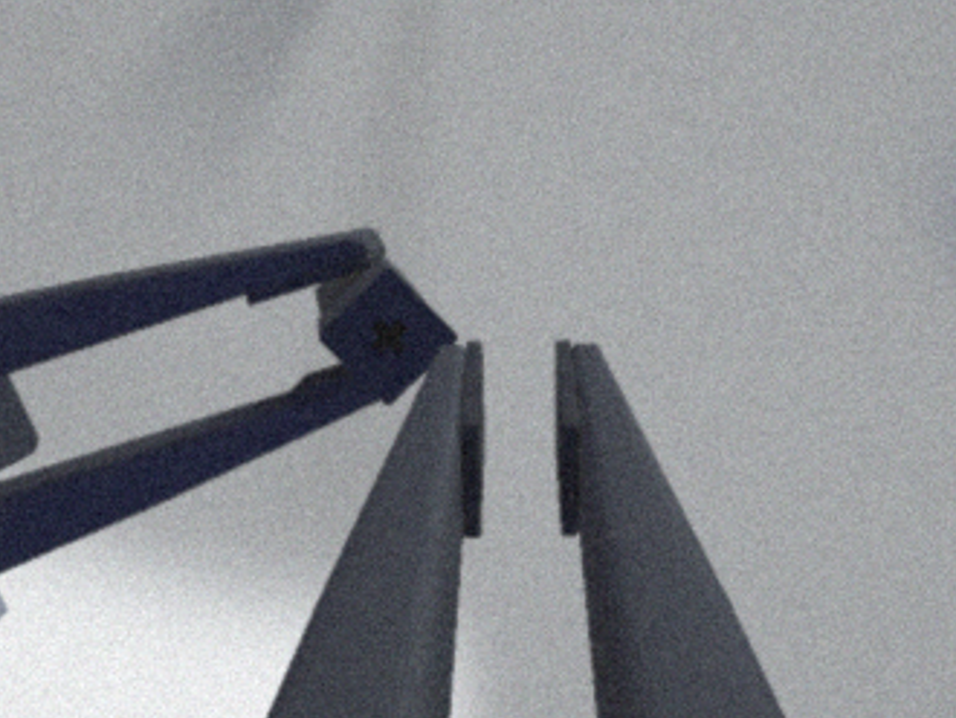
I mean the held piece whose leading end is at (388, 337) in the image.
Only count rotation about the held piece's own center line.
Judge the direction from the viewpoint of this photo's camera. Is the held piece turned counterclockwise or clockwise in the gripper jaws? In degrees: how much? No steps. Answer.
counterclockwise, 24°

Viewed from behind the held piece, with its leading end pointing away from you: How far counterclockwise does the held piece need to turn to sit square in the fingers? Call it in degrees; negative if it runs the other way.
+24
